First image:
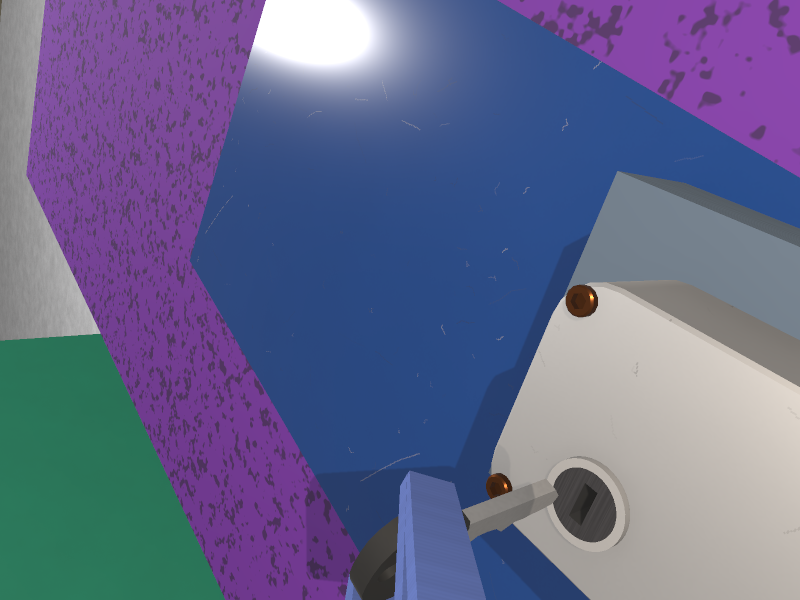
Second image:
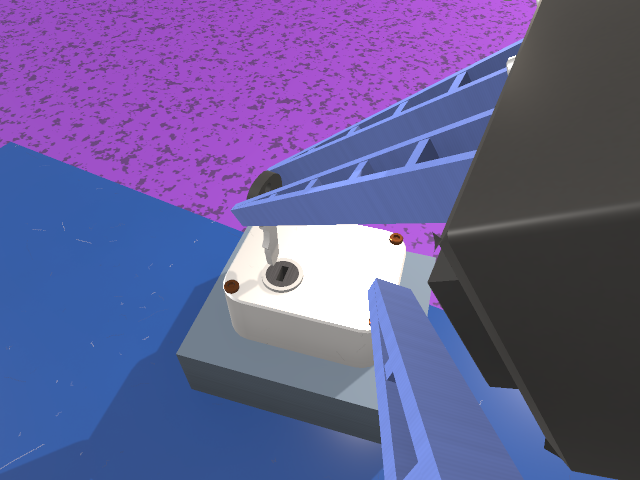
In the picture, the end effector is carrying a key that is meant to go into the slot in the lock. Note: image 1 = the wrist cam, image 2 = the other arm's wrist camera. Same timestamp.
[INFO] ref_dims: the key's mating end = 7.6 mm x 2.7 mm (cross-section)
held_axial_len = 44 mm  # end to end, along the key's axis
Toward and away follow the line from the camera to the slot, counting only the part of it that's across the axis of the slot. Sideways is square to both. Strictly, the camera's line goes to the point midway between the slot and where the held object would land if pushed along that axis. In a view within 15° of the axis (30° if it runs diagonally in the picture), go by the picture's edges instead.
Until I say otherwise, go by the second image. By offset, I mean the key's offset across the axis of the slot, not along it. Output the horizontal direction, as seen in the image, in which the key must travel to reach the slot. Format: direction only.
right
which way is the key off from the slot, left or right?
left
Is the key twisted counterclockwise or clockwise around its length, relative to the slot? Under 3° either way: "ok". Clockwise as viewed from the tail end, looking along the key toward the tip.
Clockwise
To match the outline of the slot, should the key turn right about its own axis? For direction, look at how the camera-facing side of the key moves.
Yes
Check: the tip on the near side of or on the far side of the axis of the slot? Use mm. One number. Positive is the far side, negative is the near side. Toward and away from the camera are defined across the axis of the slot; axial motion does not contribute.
2
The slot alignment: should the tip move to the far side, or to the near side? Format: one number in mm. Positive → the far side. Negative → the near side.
-2
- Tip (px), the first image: [550, 493]
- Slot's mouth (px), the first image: [583, 504]
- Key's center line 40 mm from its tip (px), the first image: [383, 561]
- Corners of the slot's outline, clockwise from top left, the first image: [585, 482], [597, 493], [580, 526], [568, 515]
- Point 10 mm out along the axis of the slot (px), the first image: [550, 518]
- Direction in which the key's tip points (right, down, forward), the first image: [0.75, -0.04, 0.66]
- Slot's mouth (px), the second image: [282, 273]
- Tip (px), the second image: [271, 262]
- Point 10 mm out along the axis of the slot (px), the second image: [281, 257]
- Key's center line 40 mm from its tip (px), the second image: [263, 186]
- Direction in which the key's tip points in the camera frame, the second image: [-0.01, 0.68, 0.73]
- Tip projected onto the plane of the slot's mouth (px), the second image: [272, 270]
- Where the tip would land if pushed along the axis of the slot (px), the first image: [566, 487]
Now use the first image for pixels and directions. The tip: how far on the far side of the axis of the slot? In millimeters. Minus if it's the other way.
2
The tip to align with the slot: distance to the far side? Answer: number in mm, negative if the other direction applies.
-2
